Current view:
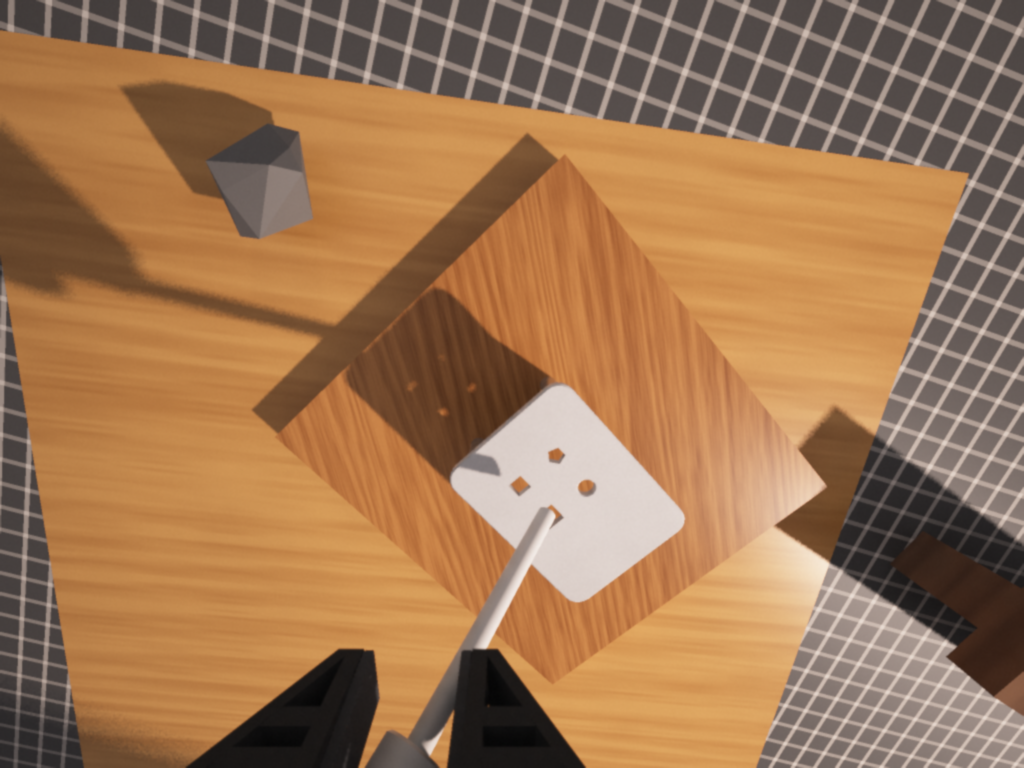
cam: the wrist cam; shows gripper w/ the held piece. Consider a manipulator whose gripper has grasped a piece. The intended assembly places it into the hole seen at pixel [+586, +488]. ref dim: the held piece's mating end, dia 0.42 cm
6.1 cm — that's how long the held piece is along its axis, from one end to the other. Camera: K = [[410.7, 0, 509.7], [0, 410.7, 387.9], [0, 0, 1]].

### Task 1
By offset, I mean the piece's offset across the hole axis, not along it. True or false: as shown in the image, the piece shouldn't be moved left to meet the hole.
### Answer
True

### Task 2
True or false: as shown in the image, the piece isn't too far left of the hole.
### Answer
False

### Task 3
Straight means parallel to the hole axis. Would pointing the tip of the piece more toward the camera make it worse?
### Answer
Yes

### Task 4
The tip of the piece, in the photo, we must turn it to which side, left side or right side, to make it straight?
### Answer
left
